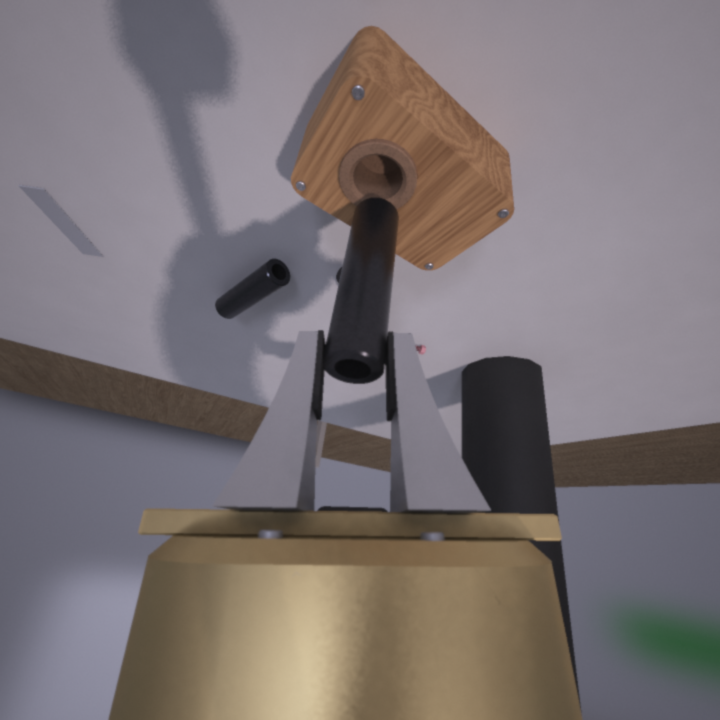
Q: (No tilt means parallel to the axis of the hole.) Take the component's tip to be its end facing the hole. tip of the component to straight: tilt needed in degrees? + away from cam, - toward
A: -8°
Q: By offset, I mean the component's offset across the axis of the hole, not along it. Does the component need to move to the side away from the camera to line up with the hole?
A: No
